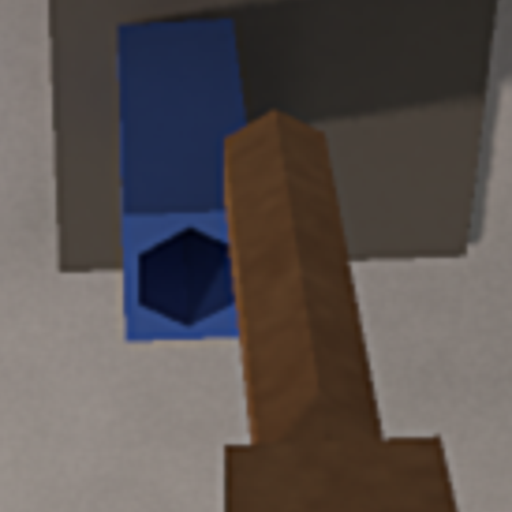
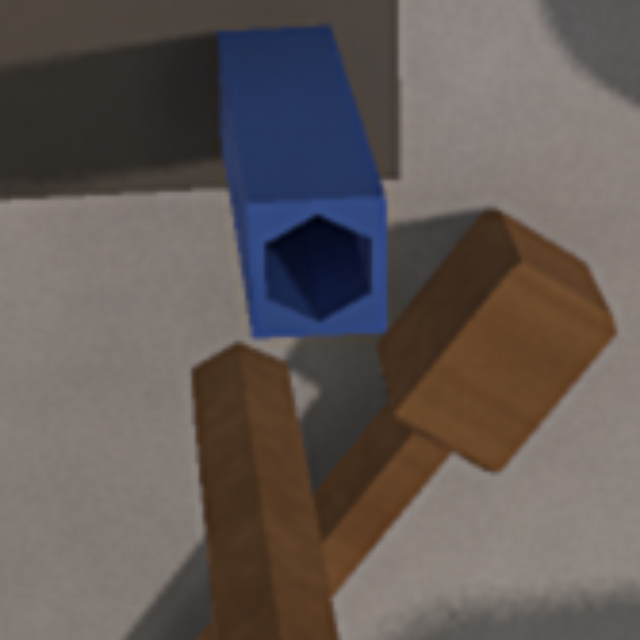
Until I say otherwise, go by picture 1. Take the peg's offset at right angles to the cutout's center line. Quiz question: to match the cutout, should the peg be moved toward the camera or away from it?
Away from it

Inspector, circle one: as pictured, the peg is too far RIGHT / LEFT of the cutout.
Right

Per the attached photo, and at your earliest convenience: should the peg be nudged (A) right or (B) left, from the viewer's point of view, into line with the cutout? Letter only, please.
B

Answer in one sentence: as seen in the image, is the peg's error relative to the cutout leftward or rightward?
Its error is rightward.
